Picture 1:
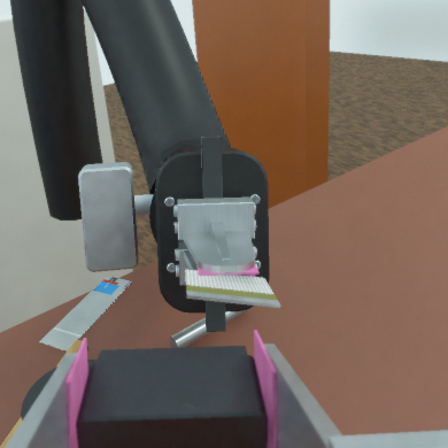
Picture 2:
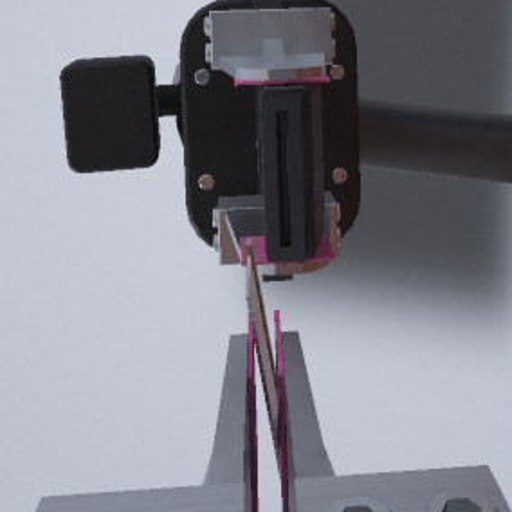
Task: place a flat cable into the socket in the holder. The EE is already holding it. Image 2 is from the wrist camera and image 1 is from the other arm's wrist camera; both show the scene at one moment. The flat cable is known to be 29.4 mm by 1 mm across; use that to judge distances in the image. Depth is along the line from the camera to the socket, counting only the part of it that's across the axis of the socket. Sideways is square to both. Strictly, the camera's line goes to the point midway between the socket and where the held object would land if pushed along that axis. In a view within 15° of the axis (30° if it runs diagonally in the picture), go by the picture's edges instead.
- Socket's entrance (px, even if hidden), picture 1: (173,362)
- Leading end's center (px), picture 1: (233,301)
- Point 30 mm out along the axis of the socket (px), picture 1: (174,298)
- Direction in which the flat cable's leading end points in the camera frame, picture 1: [0.02, 0.08, -1.00]
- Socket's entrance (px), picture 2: (283,180)
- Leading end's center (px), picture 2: (262,313)
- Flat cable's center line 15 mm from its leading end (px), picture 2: (264,350)
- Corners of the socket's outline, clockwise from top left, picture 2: (276,111), (285,111), (290,247), (281,247)
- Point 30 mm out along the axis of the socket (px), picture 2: (255,220)
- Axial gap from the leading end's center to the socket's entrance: 27 mm
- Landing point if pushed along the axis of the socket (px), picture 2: (287,262)
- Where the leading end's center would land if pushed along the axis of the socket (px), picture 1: (245,360)
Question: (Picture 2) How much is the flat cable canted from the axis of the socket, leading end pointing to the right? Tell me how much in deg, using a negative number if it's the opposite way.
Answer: -10
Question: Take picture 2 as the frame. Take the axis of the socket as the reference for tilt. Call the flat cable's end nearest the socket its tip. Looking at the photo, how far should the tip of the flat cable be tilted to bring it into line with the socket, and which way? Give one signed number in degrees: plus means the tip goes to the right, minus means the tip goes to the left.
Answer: 10°
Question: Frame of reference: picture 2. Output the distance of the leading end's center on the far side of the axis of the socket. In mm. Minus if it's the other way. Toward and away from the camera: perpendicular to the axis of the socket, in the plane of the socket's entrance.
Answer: 16
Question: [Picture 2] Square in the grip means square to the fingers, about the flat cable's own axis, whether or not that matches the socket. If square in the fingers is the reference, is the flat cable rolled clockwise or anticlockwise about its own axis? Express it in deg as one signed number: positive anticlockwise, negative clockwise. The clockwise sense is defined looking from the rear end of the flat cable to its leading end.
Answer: 8
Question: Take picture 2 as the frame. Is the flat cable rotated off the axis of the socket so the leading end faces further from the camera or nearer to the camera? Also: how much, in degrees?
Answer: 7 degrees further
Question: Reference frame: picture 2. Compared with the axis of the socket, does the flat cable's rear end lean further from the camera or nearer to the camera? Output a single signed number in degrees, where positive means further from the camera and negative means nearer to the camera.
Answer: -7
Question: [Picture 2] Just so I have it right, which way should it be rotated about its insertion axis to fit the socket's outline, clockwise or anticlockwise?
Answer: Clockwise
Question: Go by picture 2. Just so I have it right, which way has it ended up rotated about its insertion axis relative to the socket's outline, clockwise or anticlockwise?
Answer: Anticlockwise
